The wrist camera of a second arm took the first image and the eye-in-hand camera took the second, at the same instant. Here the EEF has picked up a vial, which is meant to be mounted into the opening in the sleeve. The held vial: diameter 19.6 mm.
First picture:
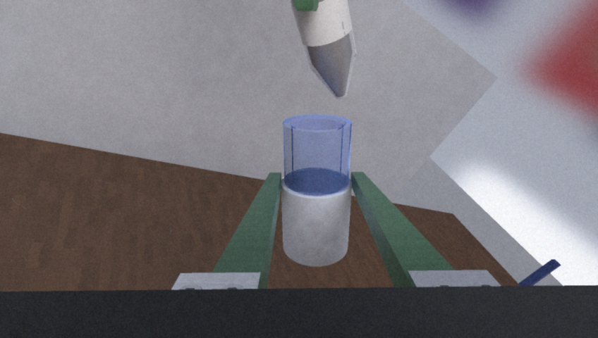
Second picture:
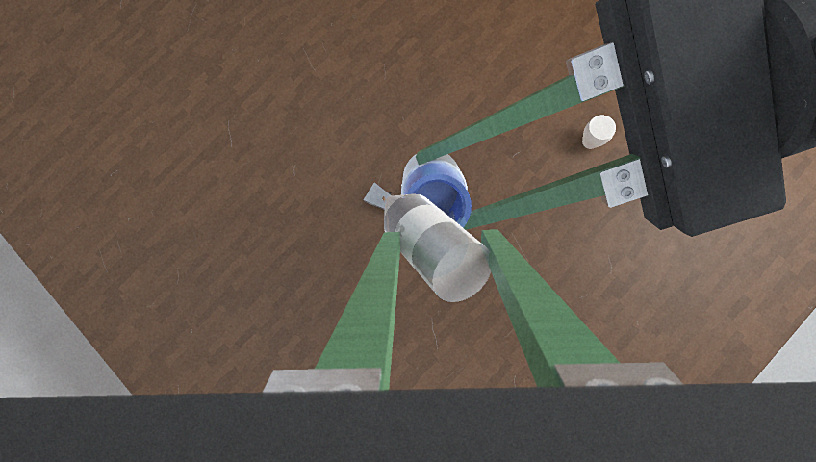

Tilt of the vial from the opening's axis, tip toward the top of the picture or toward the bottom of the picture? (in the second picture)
up

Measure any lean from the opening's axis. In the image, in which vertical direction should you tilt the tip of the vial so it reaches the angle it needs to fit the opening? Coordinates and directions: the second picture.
Down

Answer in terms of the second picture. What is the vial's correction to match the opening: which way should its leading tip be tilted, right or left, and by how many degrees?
Right, 25 degrees

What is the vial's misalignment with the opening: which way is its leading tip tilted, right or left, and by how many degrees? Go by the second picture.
Left, 25 degrees

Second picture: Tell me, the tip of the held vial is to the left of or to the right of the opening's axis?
left

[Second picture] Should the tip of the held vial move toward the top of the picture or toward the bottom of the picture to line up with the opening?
down

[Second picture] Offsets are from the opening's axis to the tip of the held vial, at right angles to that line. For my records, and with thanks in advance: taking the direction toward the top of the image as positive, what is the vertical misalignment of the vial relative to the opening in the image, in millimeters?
+5 mm
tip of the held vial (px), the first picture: [340, 95]
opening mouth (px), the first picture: [317, 122]
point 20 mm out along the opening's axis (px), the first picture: [318, 70]
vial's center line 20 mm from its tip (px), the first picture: [330, 52]
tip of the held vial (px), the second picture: [391, 201]
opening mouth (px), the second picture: [437, 207]
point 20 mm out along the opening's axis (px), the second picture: [439, 222]
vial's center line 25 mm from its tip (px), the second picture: [418, 228]
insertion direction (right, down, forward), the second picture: [0.00, -0.34, 0.94]
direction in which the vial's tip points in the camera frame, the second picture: [-0.41, -0.43, 0.80]
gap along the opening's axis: 8 mm
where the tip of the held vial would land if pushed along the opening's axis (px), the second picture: [392, 196]
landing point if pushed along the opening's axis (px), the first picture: [340, 113]

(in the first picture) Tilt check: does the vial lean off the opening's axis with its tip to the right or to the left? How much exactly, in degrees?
15 deg right

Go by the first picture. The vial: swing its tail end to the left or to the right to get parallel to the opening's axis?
right
